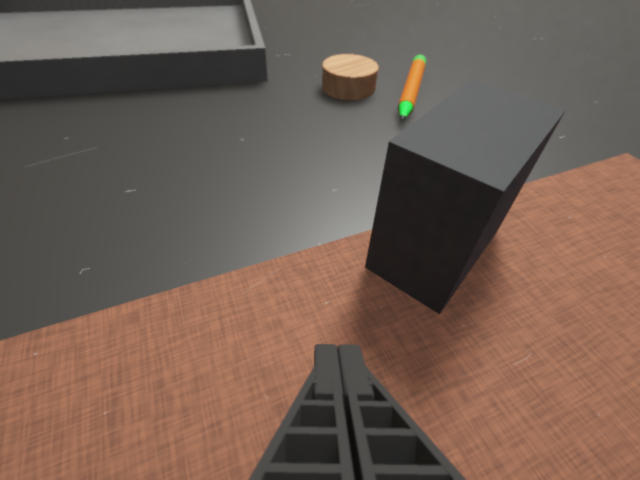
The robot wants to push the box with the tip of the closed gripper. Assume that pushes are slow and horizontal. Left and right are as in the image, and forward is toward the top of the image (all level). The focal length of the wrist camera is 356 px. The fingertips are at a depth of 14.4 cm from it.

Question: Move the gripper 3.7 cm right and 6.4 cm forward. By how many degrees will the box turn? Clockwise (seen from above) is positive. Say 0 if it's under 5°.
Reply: 10

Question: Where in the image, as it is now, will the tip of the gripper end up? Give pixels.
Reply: (402, 240)

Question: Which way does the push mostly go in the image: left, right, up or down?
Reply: up

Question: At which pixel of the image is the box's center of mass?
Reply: (455, 196)

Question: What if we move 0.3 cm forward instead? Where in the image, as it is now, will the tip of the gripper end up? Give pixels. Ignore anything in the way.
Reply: (336, 349)

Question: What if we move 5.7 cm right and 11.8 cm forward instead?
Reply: (421, 178)

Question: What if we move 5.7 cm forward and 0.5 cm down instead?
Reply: (332, 255)
